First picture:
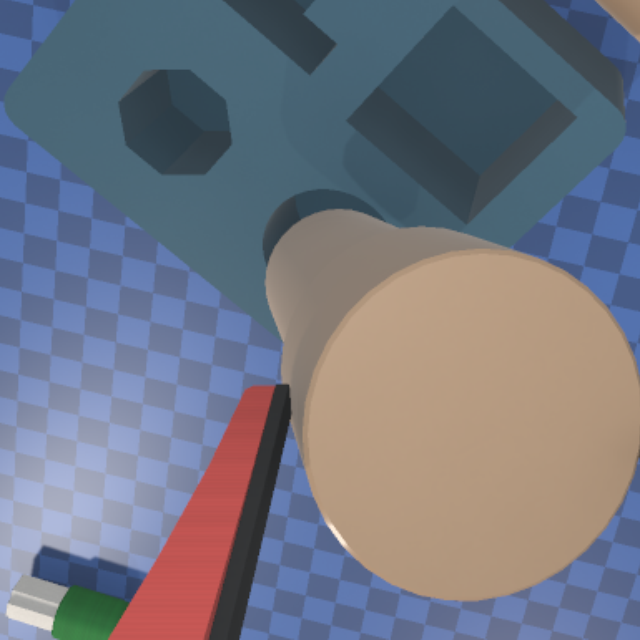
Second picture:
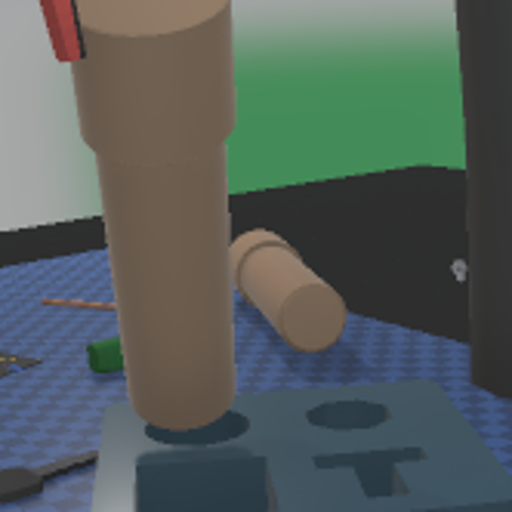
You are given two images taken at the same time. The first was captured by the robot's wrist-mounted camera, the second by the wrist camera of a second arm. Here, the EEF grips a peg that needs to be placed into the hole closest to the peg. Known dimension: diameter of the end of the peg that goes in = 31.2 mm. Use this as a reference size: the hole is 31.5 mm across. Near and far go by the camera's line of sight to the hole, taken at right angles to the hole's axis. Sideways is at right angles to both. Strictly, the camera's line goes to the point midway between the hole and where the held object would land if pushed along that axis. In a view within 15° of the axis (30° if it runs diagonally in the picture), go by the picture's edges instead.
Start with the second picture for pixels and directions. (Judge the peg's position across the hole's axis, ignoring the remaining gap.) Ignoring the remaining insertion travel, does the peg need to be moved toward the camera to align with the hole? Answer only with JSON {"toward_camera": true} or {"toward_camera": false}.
{"toward_camera": false}

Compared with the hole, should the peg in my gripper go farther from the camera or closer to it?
It should go farther from the camera.

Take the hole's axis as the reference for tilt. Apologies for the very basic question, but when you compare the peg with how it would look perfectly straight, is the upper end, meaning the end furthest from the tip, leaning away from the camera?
No

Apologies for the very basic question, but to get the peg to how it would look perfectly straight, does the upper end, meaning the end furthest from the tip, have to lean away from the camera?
Yes

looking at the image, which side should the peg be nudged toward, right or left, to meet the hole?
right

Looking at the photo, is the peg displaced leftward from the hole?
Yes
